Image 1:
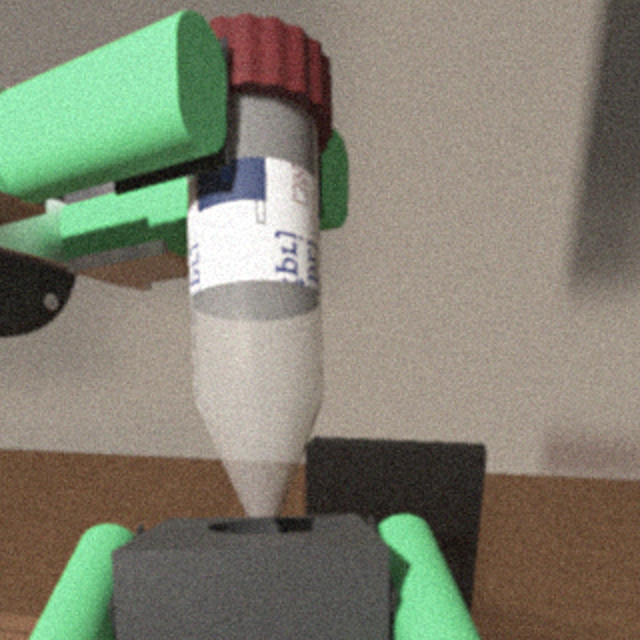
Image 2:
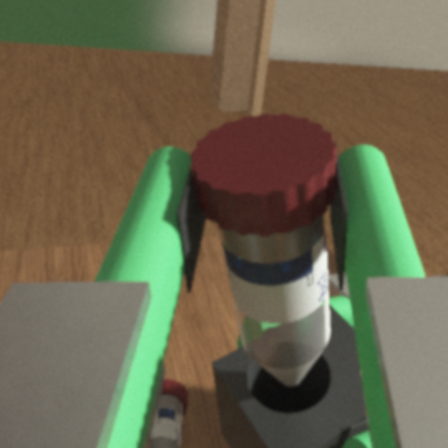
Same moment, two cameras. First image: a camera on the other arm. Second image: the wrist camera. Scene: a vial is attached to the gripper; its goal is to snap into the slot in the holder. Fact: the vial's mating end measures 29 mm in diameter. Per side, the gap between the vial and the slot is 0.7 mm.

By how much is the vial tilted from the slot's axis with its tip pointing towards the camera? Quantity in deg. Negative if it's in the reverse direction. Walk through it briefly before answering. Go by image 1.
Tip at (264, 516)
50 mm back along its center line: (256, 291)
If it were straight, that would be at (257, 285)
The difference has a component of 5.1 px further from the camera
At about 1.14 px/mm, that's 5.1 / 1.14 = 4.5 mm
Its back end leans asin(4.5 / 50) = 5° that way, so its tip points nearer to the camera
Final answer: 5
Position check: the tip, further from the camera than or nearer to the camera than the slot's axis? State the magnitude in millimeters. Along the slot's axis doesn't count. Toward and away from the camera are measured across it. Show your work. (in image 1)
Image 1: tip at (264, 516), slot at (274, 525)
Image 2: tip at (291, 376), slot at (289, 375)
Let g be the gap along the axis, d the offset away from image 1's camera, and s the offset to the right in image 1
s ≈ -2.2 mm
In image 1 it looks 2.1 mm out along the axis: 0.99 g + 0.12 d = 2.1
In image 2 it looks 0.7 mm across the axis (right is positive): -0.82 d - 0.58 s = 0.7
Solving: g = 2.0 mm, d = 0.7 mm
Final answer: 0.7 mm further
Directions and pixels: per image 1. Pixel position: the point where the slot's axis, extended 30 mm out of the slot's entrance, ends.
(270, 389)
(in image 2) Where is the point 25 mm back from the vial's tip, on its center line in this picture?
(285, 332)
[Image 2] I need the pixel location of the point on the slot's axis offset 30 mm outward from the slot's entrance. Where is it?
(288, 317)
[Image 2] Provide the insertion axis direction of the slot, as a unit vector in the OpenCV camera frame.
[-0.01, 0.84, 0.55]
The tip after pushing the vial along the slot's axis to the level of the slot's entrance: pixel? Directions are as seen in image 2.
(291, 380)
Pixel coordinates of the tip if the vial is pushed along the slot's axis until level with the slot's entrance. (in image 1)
(264, 525)
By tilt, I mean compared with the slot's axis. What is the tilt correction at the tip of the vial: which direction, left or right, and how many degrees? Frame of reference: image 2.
Left, 4°
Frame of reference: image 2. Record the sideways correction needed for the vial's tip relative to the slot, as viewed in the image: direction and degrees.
Left, 4°
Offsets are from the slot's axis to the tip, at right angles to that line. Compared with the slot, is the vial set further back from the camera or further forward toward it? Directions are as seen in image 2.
Further forward
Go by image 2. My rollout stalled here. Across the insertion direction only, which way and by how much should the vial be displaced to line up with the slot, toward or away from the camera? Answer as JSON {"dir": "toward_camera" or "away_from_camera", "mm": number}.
{"dir": "away_from_camera", "mm": 2.2}
